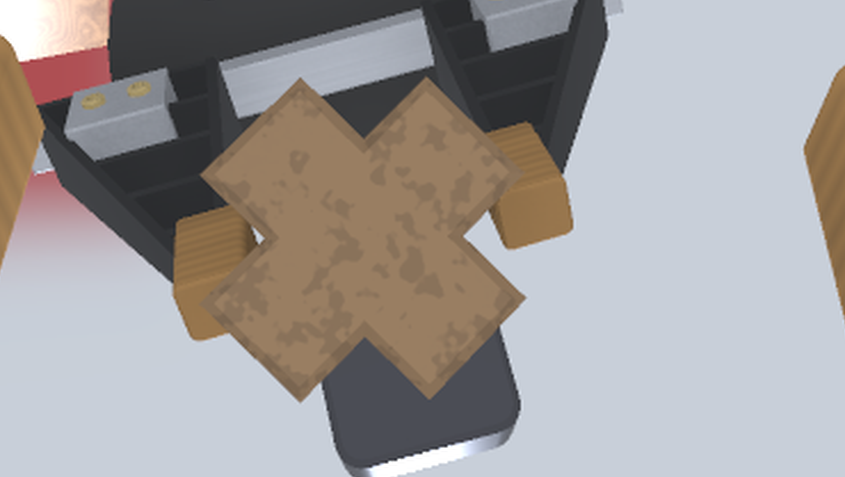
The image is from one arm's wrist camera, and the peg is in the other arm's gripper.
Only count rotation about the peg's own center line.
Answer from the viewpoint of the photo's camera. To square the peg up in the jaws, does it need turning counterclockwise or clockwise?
clockwise
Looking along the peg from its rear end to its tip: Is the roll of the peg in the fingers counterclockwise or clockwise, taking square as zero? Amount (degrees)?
clockwise, 29.5°
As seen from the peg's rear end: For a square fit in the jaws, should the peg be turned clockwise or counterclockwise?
counterclockwise
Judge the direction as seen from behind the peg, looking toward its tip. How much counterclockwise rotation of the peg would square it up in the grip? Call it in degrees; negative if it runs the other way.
29.5
